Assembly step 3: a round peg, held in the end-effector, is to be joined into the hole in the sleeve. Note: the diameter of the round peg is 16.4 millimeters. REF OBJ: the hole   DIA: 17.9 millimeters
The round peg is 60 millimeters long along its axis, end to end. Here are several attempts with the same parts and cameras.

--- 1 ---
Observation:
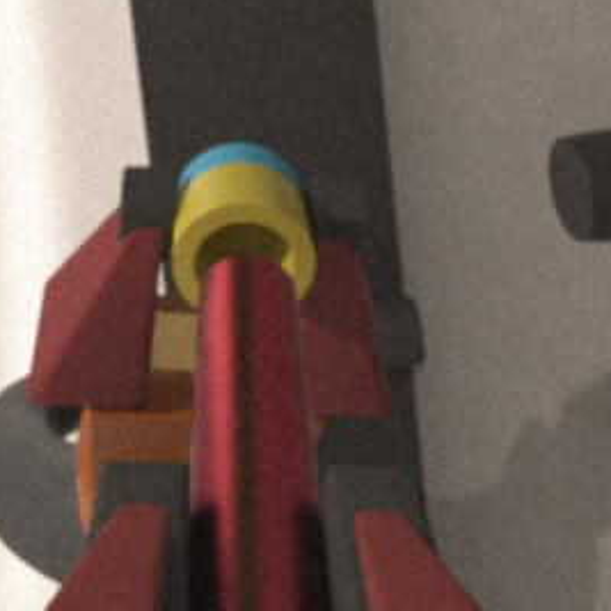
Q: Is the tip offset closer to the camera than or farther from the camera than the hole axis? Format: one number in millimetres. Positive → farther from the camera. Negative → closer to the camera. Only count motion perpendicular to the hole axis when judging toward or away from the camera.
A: 0

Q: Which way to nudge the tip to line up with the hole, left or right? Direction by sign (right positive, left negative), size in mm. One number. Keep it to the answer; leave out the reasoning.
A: 0

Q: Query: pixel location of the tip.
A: (247, 293)

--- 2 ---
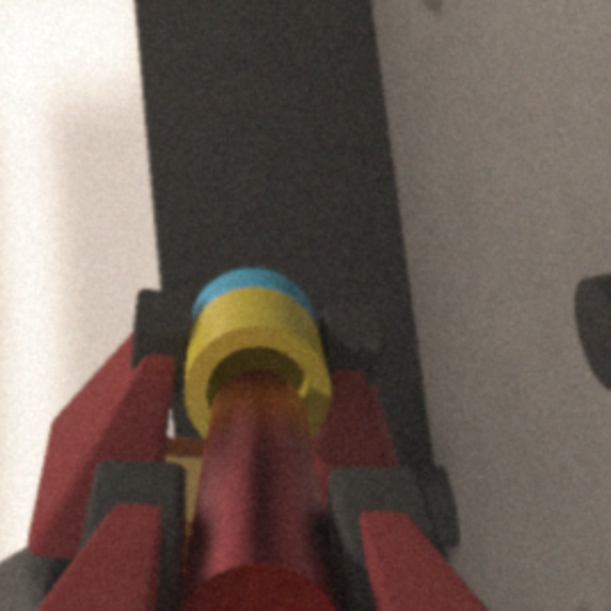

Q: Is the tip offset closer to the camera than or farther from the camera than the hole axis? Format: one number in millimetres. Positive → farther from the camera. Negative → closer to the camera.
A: +2

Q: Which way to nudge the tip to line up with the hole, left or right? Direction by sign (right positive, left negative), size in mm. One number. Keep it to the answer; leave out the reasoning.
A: 0

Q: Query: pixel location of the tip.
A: (258, 419)

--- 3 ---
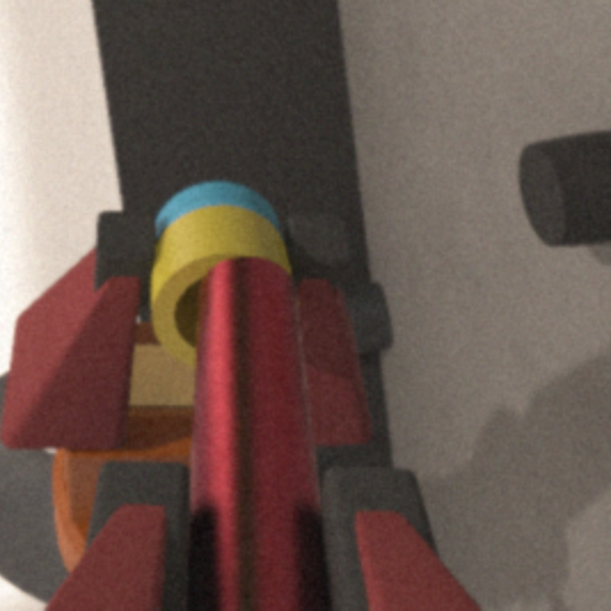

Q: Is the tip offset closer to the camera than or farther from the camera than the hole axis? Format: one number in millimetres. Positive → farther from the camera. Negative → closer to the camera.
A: -5

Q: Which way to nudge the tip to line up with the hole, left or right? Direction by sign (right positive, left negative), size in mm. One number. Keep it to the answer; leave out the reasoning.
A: -4

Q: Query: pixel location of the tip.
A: (247, 293)

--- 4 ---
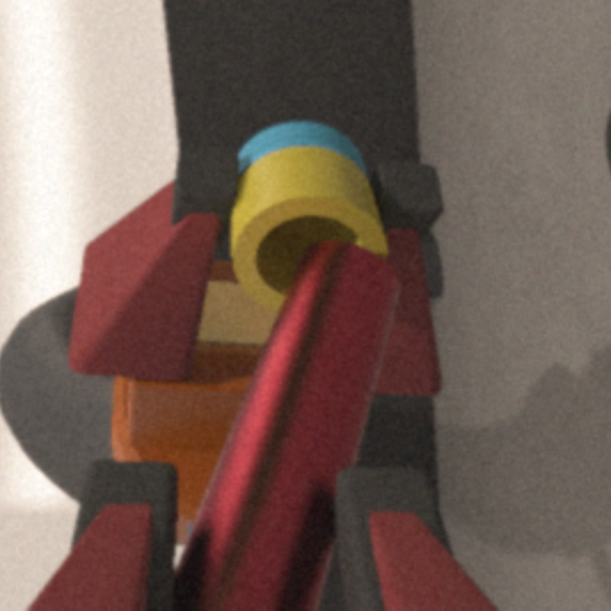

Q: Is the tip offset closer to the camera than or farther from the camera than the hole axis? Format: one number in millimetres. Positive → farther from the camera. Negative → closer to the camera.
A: +2

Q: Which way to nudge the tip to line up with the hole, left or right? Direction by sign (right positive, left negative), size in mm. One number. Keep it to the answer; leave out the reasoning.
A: -6

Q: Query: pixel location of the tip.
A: (348, 277)

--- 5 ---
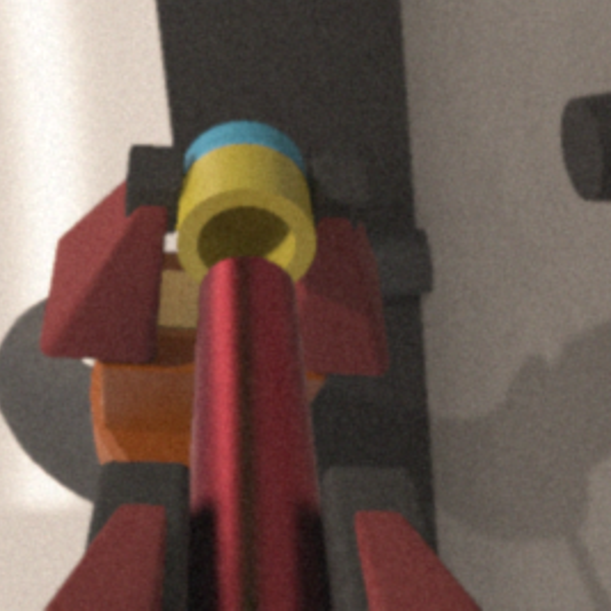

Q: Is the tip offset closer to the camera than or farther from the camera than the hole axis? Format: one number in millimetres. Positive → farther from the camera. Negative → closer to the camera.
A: 0

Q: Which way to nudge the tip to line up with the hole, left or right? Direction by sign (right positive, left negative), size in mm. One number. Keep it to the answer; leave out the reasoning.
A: 0

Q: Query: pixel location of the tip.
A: (247, 293)

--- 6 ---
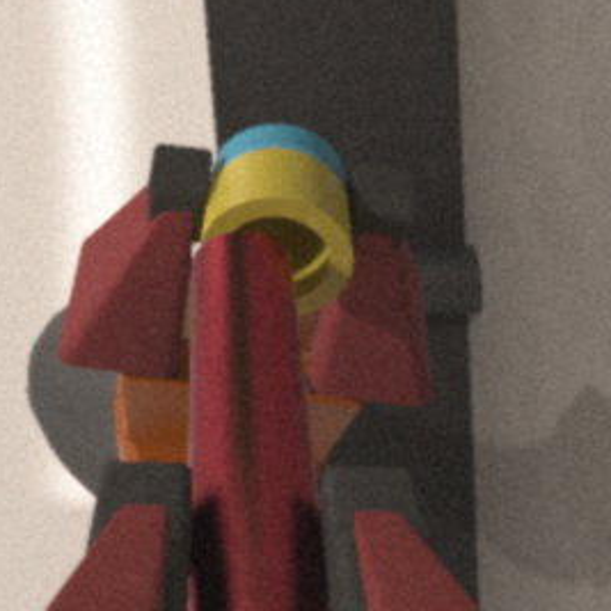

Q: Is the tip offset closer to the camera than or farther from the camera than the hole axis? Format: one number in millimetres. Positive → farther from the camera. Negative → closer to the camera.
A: 0

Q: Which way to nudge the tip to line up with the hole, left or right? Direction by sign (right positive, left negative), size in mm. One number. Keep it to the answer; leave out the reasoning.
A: +6

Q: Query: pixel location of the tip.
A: (241, 264)

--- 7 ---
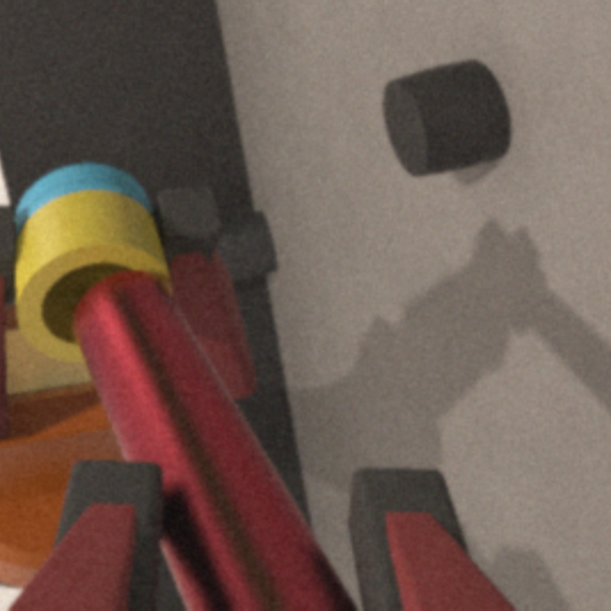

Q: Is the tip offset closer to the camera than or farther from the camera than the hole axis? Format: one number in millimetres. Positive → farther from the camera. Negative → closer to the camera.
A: +1

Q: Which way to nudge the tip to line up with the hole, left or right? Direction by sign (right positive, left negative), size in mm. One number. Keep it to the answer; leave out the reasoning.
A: -4

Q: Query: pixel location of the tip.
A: (120, 311)
